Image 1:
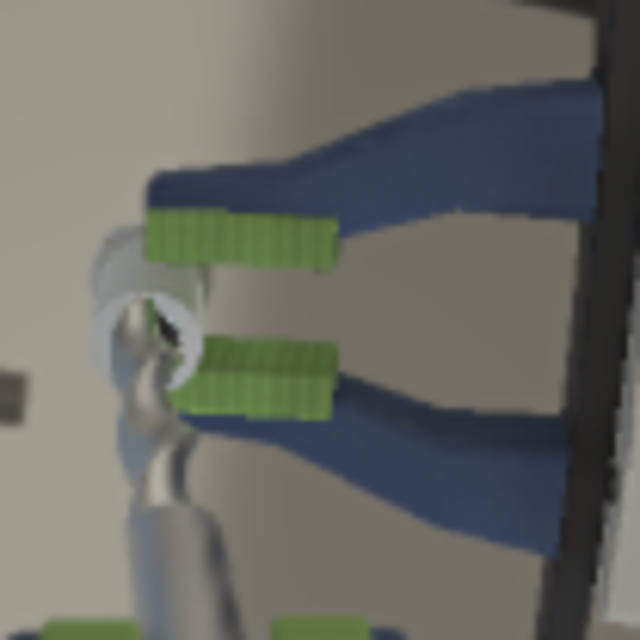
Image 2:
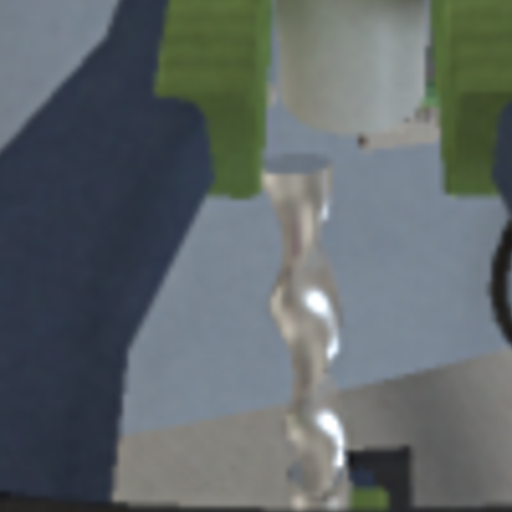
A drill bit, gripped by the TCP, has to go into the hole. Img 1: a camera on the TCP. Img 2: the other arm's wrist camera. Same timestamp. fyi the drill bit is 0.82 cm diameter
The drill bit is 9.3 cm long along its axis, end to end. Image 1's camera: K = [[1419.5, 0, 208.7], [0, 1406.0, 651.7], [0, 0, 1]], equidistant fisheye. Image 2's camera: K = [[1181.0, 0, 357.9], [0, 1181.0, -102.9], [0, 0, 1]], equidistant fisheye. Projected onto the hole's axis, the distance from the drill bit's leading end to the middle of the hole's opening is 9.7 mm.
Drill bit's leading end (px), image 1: (142, 325)
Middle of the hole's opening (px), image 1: (145, 344)
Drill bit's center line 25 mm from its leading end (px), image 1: (155, 412)
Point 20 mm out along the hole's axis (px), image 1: (139, 406)
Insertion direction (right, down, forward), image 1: [-0.01, -0.54, 0.84]
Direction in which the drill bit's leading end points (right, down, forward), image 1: [-0.09, -0.56, 0.82]
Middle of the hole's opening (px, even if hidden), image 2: (352, 88)
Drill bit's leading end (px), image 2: (293, 164)
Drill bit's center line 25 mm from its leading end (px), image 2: (306, 335)
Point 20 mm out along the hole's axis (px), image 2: (353, 233)
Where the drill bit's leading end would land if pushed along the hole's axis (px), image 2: (290, 90)
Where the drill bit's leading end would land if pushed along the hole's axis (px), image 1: (145, 298)
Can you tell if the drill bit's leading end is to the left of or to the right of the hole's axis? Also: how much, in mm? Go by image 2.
6.1 mm left
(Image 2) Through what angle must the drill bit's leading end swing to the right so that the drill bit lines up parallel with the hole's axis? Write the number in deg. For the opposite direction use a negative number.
1
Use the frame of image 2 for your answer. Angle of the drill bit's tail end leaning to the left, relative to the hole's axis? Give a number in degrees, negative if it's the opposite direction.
-1
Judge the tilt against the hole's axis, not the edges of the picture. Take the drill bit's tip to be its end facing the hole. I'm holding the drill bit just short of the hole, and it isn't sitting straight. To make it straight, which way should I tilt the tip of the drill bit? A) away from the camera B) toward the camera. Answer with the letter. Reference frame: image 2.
B
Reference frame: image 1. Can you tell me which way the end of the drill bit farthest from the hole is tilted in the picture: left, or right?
Right
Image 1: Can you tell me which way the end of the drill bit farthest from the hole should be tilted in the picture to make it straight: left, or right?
Left
